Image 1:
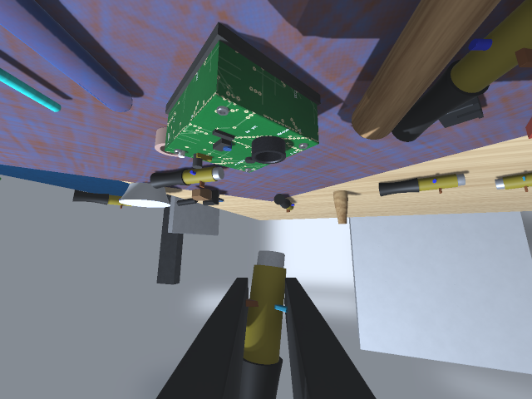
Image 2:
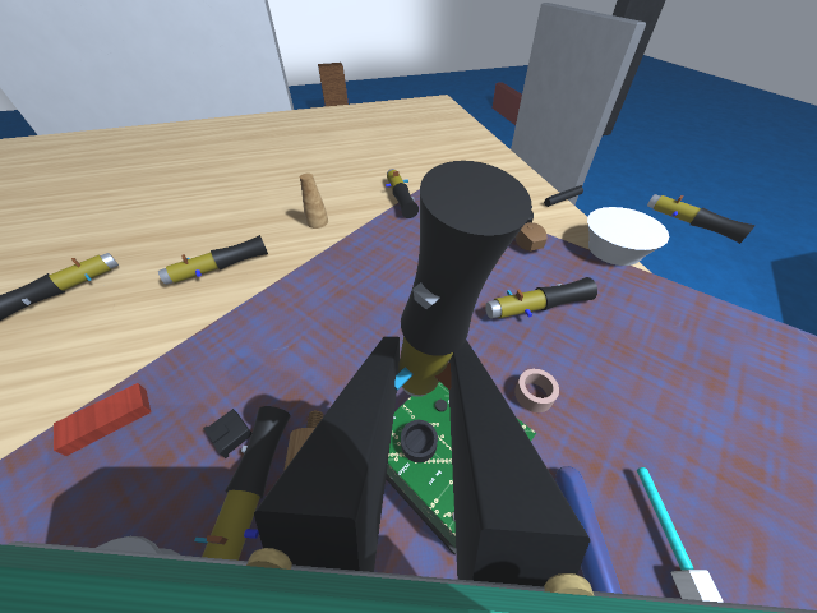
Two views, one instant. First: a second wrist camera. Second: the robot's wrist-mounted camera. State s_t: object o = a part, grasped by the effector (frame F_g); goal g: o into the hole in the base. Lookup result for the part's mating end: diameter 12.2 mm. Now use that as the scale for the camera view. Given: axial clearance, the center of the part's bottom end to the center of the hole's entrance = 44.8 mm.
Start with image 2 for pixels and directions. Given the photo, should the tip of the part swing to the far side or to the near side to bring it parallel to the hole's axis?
Near side
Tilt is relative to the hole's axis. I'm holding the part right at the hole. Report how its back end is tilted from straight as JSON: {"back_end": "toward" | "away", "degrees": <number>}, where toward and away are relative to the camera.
{"back_end": "toward", "degrees": 9}
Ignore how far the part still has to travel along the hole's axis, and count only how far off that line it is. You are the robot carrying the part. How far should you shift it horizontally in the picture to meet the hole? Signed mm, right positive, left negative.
+1 mm
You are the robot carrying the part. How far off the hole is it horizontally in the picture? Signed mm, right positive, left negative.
-1 mm
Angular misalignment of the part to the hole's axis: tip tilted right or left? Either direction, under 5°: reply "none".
Left
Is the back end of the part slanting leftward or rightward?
It slants rightward.
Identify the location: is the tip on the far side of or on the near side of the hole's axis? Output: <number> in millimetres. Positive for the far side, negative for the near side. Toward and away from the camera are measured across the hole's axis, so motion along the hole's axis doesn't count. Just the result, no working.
3
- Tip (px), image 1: (271, 252)
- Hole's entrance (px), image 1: (268, 157)
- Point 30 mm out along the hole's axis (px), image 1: (268, 219)
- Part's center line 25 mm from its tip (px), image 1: (265, 313)
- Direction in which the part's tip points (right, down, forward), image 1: [0.12, -0.93, 0.35]
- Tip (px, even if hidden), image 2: (416, 380)
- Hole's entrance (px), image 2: (419, 437)
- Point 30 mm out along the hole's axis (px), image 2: (419, 407)
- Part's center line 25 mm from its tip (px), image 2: (426, 349)
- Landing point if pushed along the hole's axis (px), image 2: (416, 430)
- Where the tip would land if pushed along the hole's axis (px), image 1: (271, 160)
